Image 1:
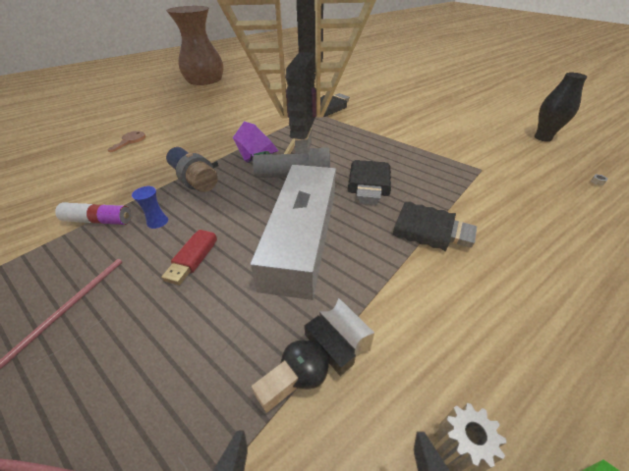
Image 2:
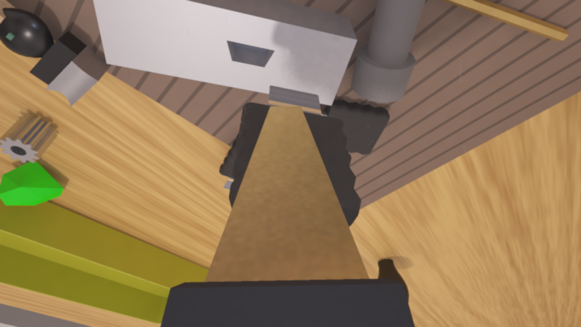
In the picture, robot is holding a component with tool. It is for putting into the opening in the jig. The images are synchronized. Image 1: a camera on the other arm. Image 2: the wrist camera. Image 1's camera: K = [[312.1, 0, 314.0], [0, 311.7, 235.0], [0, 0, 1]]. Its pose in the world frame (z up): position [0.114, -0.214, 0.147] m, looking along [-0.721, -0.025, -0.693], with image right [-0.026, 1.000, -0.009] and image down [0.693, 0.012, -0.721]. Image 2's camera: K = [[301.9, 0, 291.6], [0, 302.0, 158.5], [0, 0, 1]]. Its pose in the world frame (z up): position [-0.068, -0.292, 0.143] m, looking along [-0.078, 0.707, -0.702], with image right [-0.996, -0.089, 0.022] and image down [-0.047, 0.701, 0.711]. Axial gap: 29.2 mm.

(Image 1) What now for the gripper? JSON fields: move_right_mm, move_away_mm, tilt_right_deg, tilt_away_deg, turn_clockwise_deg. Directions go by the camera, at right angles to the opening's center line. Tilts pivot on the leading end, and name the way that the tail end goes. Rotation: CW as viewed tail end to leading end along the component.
{"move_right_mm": -2.7, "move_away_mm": -18.2, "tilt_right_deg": 0, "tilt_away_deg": 0, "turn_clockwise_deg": -1}
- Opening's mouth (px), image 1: (302, 200)
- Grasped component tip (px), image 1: (304, 148)
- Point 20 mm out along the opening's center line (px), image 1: (301, 175)
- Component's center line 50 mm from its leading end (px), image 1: (301, 66)
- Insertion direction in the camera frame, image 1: [0.01, 0.72, 0.69]
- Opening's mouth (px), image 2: (249, 55)
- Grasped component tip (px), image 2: (292, 97)
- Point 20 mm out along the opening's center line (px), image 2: (245, 78)
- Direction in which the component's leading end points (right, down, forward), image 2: [-0.02, -0.71, 0.70]
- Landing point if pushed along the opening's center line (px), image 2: (290, 60)
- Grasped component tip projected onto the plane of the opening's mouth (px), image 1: (305, 184)
